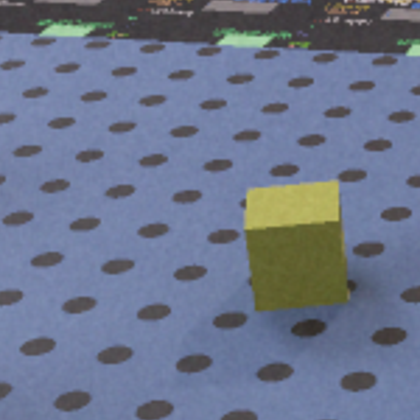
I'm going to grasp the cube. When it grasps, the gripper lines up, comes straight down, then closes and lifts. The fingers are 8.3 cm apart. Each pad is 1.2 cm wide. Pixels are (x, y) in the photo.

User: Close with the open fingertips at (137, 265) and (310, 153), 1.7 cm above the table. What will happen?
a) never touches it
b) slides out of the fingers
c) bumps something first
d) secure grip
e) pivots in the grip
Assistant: a
